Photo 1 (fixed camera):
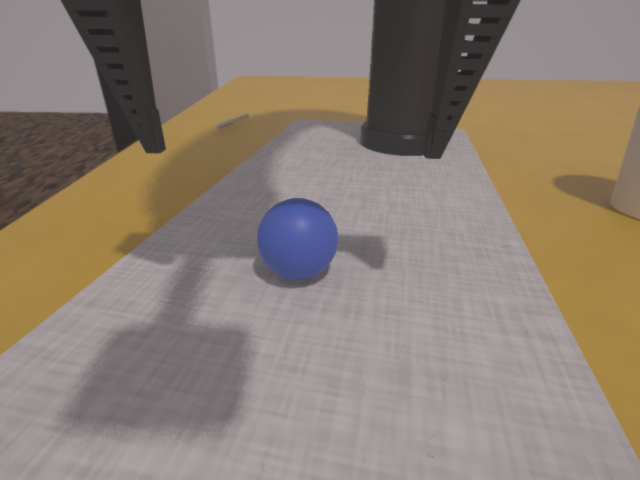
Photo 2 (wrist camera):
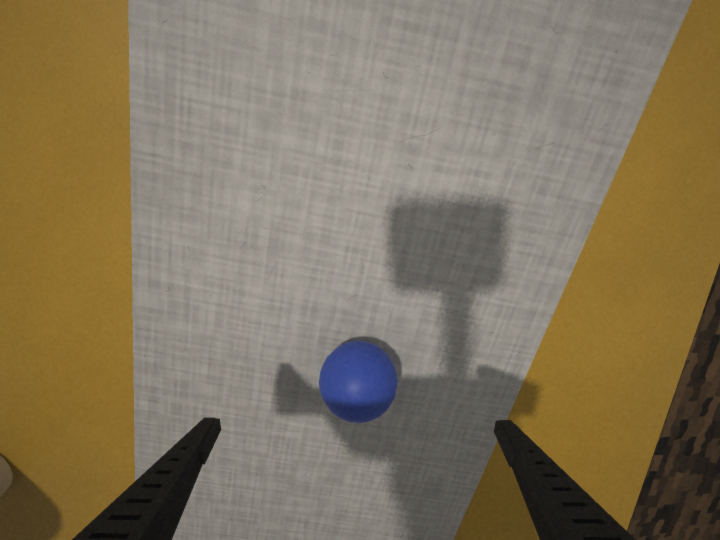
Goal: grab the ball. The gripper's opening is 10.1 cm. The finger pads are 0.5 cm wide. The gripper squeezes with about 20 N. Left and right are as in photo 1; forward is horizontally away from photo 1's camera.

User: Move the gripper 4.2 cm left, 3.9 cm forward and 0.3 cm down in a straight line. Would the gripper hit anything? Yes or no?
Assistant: No
